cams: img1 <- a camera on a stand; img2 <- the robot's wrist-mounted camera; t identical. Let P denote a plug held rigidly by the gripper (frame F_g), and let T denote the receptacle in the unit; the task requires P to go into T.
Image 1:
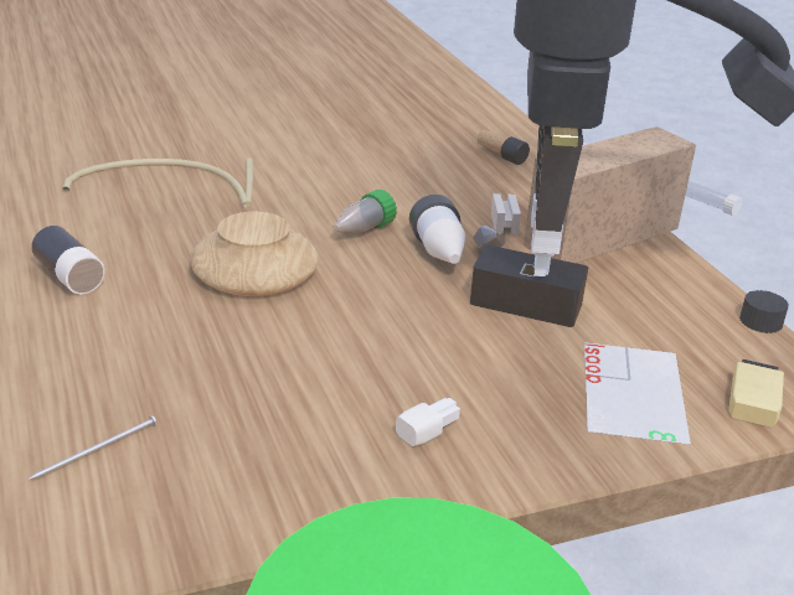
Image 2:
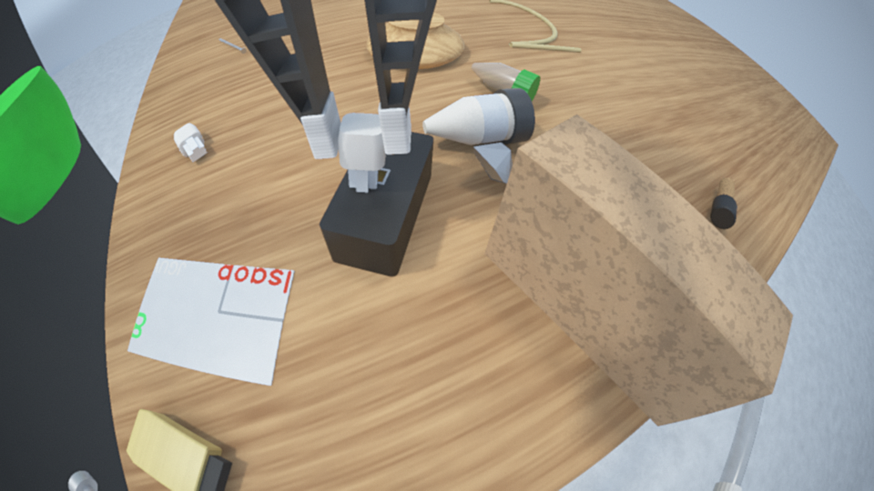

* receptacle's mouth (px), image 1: [529, 270]
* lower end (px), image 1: [539, 272]
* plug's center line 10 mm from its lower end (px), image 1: [541, 257]
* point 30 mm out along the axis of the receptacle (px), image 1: [535, 227]
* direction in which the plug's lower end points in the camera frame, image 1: [-0.07, 0.89, 0.45]
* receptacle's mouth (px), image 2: [372, 174]
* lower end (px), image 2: [363, 182]
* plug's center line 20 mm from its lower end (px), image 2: [362, 149]
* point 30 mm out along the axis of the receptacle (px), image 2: [366, 121]
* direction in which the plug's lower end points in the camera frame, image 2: [-0.14, 0.52, 0.84]
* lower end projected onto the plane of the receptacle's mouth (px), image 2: [363, 183]
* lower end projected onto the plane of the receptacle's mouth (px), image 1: [538, 273]
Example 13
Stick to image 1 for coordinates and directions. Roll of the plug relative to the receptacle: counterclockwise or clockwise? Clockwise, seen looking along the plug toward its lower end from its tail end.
counterclockwise
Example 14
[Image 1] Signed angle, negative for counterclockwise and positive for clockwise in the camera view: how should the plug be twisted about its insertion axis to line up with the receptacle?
14°
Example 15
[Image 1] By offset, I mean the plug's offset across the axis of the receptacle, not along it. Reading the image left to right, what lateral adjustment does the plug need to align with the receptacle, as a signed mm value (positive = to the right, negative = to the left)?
-6 mm
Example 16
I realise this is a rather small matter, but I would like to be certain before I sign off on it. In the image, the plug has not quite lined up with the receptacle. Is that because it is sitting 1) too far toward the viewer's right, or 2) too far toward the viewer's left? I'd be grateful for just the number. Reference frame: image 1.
1
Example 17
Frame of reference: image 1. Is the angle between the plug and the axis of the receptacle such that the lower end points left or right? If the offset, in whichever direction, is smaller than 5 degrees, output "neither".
neither
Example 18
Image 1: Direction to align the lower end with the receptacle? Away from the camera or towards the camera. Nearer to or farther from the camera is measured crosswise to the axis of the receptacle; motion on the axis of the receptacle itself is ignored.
away
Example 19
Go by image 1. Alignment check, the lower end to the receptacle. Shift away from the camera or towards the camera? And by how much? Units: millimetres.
3 mm away
